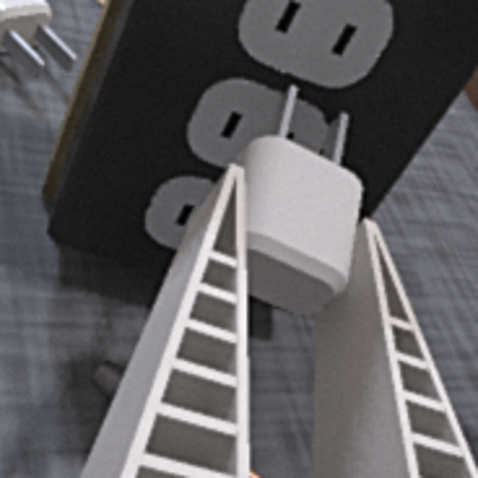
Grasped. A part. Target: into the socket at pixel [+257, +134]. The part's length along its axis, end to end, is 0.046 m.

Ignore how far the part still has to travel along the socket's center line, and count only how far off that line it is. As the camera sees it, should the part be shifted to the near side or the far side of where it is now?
the far side
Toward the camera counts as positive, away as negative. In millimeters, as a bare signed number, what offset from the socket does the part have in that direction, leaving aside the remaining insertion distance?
7.6
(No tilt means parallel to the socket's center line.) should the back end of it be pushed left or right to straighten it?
right
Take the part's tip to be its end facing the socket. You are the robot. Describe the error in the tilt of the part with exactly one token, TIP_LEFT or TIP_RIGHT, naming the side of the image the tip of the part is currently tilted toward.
TIP_RIGHT
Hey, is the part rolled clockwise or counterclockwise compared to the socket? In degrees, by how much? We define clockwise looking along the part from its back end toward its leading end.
4 degrees clockwise
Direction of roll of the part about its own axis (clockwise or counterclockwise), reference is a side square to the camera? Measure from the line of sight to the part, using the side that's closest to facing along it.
Clockwise
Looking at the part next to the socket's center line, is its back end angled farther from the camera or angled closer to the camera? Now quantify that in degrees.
9 degrees farther
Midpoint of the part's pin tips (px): (313, 107)
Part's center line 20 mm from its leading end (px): (298, 176)
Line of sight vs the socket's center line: 36 degrees
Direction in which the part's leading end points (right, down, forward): [0.17, -0.78, 0.60]
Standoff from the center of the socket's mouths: 1.4 mm
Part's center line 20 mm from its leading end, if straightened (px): (318, 165)
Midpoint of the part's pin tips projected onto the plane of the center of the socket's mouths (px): (312, 104)
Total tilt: 15 degrees
